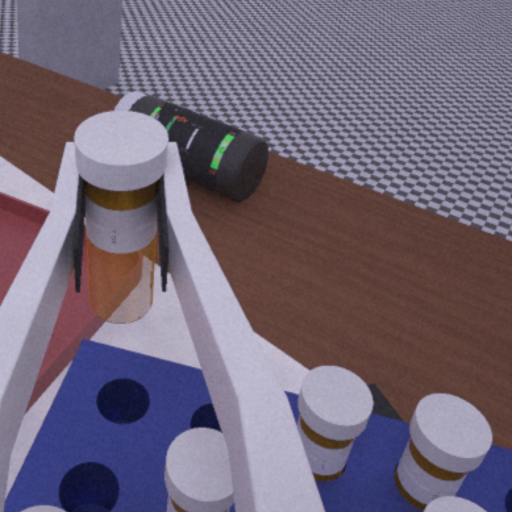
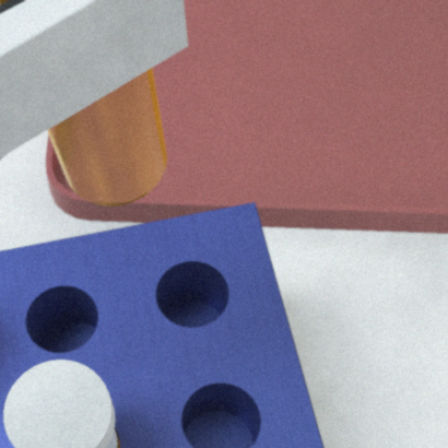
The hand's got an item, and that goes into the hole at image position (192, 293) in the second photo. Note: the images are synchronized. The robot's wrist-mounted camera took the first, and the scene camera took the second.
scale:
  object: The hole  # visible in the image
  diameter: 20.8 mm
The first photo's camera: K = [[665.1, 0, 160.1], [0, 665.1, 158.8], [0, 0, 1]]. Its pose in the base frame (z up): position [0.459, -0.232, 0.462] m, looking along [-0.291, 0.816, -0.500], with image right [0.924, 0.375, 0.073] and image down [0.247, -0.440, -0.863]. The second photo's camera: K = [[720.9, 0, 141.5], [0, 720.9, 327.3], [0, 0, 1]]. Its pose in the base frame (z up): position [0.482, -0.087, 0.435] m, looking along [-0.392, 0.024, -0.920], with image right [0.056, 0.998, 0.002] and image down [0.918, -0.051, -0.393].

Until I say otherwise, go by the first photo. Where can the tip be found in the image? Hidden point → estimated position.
[121, 300]
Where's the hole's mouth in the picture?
[123, 400]
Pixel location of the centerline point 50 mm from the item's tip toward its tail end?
[121, 175]
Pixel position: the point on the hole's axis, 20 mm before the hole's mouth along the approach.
[124, 367]
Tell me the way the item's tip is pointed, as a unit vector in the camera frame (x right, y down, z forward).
[-0.04, 0.79, 0.61]
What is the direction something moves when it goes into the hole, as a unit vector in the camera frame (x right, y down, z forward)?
[-0.05, 0.83, 0.56]
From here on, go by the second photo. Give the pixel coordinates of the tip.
[116, 164]
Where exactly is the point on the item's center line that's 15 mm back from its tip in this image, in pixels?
[102, 113]
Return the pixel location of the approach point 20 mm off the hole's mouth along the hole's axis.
[191, 260]
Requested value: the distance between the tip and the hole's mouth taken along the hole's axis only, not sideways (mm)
70.7 mm
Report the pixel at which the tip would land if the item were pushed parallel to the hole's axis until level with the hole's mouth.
[141, 311]
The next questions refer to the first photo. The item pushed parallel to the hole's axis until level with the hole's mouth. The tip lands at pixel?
[117, 435]
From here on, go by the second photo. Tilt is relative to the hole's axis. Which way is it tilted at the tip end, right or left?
right
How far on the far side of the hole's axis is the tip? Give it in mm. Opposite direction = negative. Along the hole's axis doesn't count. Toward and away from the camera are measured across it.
-4.2
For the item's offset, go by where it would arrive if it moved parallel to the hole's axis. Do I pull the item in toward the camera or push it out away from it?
Push it out away from the camera, 4.2 mm.
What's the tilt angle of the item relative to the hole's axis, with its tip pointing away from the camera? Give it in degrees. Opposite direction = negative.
0
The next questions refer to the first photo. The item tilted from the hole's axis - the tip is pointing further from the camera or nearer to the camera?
Further
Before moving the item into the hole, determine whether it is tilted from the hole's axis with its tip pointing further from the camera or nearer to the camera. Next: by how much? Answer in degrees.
Further, 3°
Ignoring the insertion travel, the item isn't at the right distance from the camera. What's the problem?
It's too close to the camera.
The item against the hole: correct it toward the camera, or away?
away
